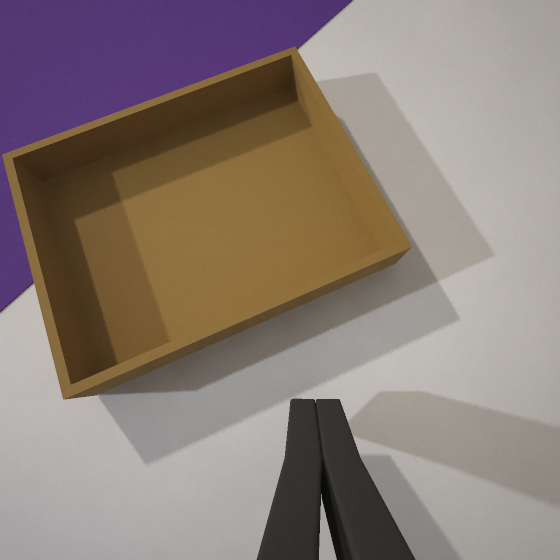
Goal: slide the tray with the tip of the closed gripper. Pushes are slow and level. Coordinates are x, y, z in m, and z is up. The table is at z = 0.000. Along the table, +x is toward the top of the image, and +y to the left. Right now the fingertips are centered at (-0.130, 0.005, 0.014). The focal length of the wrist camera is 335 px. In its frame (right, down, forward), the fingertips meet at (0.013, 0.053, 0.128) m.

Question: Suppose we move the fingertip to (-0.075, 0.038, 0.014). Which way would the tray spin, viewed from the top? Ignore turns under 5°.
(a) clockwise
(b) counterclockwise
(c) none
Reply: c
